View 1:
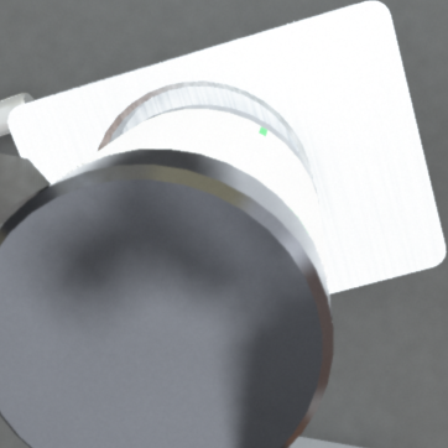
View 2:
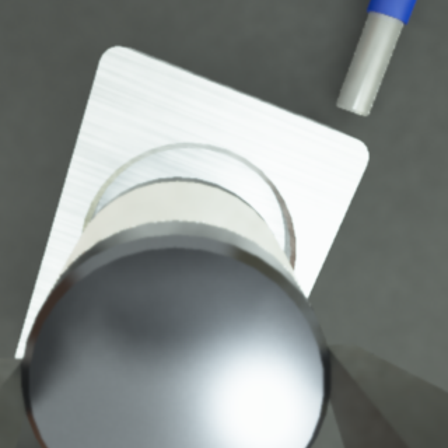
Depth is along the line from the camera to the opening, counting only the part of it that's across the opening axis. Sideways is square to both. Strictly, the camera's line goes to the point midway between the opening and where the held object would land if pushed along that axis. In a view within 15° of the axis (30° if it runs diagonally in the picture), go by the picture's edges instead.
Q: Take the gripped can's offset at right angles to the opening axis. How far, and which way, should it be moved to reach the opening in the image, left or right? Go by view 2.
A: 3 mm right
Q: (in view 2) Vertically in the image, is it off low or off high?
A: Low
